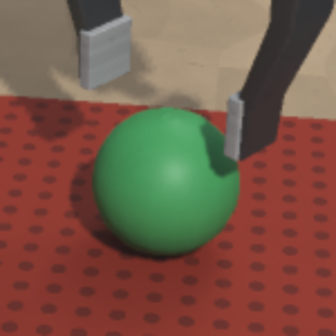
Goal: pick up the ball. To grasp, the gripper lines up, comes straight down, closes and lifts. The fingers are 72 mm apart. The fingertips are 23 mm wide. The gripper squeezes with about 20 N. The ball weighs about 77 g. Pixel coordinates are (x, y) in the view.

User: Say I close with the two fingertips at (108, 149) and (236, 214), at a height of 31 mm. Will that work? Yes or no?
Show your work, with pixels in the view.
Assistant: Way in: clear.
The fingers overlap it by 32 mm from their tips.
Width at the pads: 62 mm
Once gripped, the pads press on it head-on.
Weight: about 77 g
Center of mass: (165, 181), 2 mm horizontally from the middle of where it's gripped
The pads can hold that.
Answer: Yes
